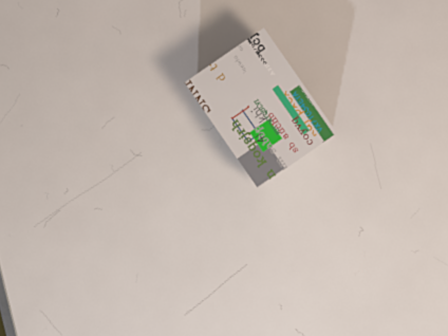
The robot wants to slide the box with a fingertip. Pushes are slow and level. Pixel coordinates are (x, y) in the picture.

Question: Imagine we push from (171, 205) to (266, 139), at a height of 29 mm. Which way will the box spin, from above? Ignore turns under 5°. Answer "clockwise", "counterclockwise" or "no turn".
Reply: counterclockwise
